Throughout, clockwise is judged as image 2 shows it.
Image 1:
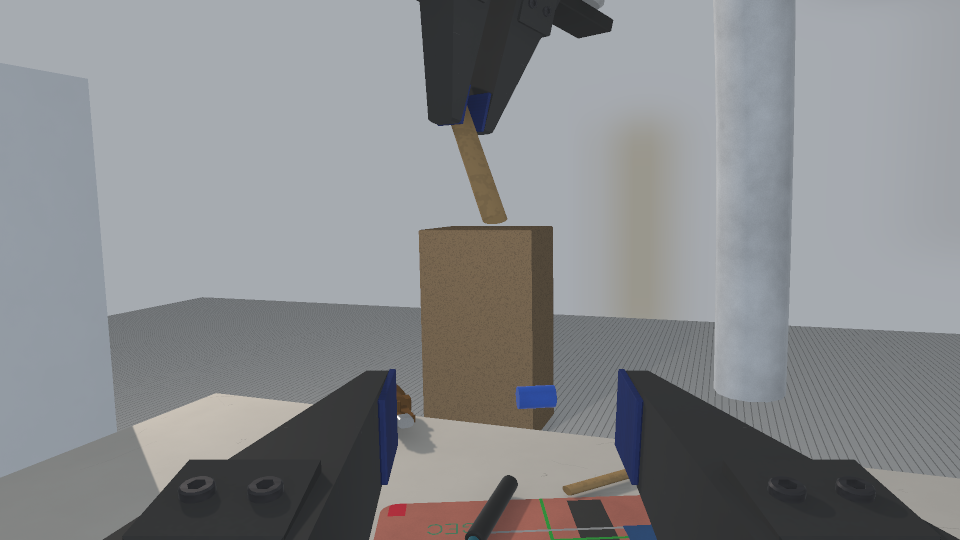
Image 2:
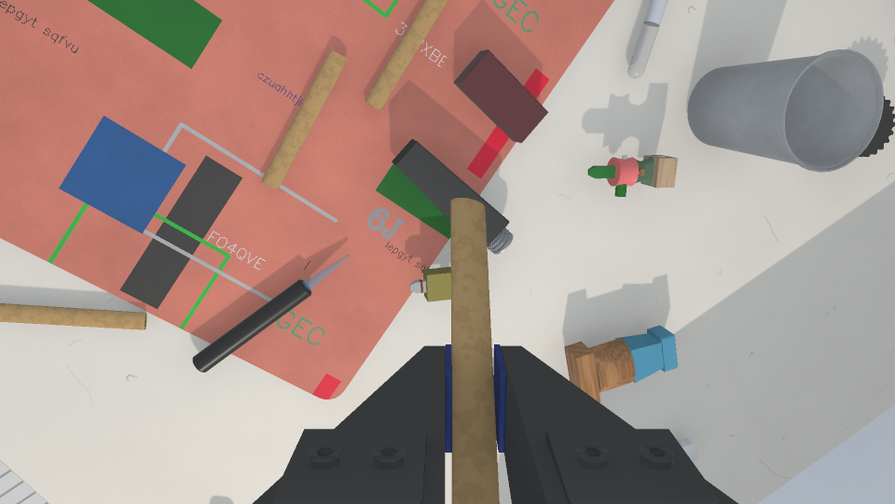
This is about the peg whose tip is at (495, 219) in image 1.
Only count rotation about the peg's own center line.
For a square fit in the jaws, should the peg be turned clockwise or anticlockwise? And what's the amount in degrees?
21° anticlockwise
